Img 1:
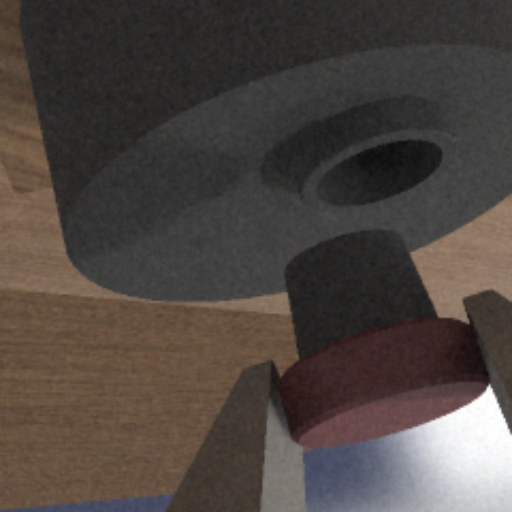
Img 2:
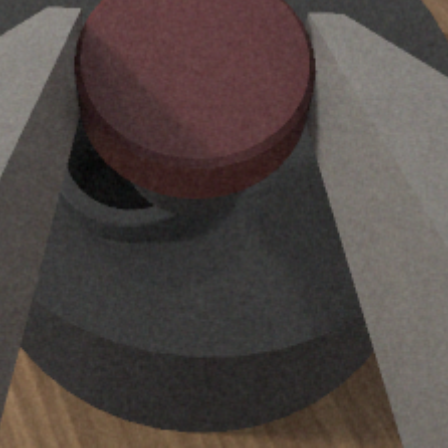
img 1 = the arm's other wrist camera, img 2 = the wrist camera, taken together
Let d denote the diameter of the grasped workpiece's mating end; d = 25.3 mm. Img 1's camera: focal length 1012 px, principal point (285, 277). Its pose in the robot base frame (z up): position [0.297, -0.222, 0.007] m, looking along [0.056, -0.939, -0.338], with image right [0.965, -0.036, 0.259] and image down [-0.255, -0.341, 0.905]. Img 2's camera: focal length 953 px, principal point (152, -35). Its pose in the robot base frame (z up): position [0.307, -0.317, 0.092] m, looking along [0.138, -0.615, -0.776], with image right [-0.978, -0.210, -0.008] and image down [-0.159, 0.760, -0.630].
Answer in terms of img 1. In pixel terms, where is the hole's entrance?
(379, 174)
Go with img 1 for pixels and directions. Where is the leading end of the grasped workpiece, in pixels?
(343, 257)
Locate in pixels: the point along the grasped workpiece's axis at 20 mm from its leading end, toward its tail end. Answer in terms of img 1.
(375, 360)
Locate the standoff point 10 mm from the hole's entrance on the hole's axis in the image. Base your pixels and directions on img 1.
(394, 220)
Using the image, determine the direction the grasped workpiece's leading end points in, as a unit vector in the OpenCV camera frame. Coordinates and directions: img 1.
[-0.26, -0.90, 0.34]
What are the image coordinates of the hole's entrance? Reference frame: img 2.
(131, 147)
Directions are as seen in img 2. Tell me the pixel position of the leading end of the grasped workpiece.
(190, 153)
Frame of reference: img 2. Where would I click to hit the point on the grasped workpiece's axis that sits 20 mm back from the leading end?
(193, 92)
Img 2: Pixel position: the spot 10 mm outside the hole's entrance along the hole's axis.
(130, 121)
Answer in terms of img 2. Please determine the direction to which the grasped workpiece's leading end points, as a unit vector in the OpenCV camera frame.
[0.01, 0.63, 0.78]
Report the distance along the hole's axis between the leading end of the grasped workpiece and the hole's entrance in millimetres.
17.9 mm
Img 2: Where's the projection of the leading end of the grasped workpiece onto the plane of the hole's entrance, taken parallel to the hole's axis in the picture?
(187, 199)
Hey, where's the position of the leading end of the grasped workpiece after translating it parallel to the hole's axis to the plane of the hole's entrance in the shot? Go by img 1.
(316, 171)
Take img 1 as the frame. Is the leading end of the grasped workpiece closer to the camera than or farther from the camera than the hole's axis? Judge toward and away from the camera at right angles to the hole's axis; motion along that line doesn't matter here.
Closer
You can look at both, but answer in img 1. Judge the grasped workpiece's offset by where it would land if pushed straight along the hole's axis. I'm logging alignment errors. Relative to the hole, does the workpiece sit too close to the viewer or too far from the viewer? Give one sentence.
It sits too close to the viewer.
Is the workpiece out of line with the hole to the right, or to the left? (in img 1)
left
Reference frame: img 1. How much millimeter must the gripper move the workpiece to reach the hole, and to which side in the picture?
11.1 mm to the right
